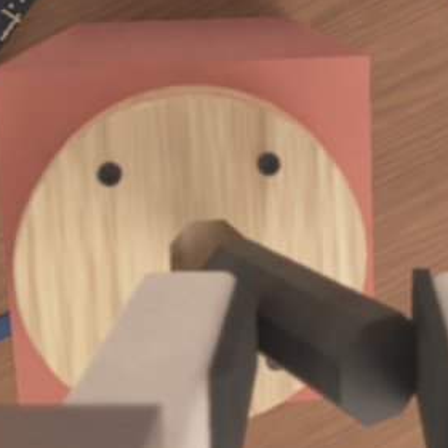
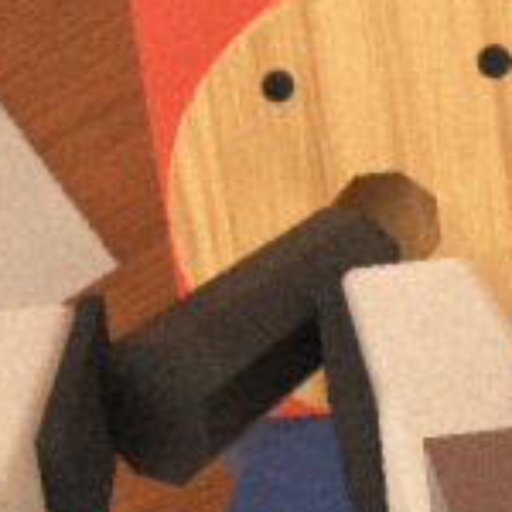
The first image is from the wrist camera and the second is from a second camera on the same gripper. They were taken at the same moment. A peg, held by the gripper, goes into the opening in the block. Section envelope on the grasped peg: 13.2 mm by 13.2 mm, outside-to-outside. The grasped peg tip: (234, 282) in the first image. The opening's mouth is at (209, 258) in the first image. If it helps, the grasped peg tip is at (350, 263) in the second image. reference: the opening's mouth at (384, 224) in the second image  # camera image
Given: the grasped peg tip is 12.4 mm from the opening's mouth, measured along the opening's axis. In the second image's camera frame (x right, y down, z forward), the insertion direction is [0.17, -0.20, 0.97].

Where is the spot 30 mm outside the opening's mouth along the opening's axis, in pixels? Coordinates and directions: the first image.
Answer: (216, 332)
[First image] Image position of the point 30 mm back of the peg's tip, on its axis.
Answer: (350, 350)
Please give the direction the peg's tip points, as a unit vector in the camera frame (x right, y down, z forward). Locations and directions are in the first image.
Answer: [-0.58, -0.12, 0.80]
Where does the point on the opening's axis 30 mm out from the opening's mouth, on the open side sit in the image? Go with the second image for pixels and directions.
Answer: (375, 323)
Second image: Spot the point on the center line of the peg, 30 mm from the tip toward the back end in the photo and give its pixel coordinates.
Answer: (194, 379)
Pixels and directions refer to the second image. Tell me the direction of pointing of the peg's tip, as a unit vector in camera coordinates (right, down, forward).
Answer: [0.57, -0.23, 0.79]
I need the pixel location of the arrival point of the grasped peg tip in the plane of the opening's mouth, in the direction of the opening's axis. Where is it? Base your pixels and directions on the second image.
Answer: (356, 227)
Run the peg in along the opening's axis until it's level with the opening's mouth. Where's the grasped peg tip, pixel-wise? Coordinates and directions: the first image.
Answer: (230, 256)
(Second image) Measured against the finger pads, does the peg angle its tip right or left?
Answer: Right
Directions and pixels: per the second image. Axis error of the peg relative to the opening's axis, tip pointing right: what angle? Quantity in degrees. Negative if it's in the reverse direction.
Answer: 25
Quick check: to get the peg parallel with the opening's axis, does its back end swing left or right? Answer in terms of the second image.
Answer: Right
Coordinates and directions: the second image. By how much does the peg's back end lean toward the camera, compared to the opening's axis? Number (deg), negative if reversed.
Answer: -7
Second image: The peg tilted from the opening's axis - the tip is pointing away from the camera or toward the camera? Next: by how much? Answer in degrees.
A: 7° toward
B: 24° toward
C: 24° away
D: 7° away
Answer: A
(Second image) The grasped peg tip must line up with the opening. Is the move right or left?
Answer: Right
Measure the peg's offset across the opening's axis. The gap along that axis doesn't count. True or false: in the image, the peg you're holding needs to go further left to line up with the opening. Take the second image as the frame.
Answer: False
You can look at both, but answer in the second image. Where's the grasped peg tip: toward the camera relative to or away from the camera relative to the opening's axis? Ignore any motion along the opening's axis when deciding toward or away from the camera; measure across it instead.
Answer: Away
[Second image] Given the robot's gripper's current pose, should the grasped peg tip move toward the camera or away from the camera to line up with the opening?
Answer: Toward
